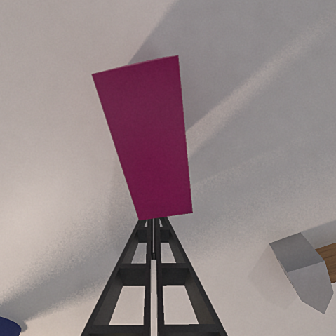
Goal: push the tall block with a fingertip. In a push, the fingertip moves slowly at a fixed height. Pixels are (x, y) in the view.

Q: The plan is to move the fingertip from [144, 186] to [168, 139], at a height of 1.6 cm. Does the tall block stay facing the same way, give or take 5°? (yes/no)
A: no
